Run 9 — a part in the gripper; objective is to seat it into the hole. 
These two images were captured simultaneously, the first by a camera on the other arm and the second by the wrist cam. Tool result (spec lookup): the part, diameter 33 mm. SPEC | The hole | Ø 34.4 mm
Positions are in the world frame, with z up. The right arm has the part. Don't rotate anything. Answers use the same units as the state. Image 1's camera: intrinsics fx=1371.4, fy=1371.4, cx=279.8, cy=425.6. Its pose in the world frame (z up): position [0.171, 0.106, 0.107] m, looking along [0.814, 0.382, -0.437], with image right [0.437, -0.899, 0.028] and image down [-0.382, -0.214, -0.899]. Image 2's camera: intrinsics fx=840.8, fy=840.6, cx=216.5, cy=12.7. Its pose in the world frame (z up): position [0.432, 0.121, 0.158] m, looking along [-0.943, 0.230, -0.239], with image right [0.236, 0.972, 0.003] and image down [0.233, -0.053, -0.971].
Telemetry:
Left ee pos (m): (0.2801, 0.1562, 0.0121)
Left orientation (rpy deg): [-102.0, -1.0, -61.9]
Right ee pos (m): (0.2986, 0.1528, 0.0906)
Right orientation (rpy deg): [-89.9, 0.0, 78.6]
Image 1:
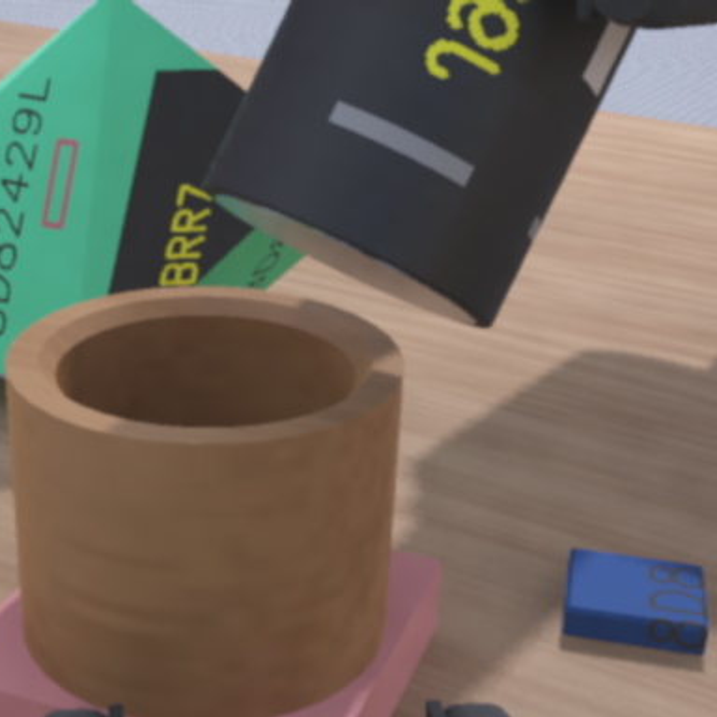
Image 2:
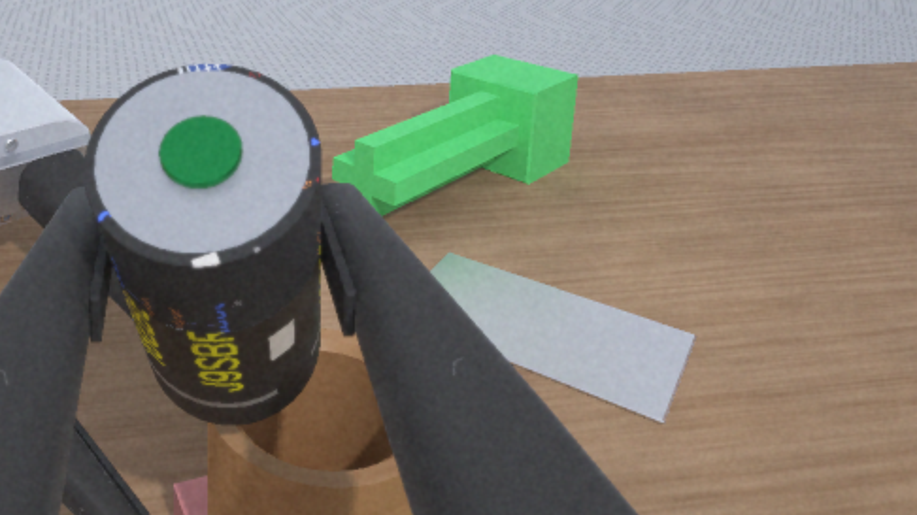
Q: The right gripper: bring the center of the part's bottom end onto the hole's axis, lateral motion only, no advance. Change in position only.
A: (0.0026, 0.0175, 0.0000)
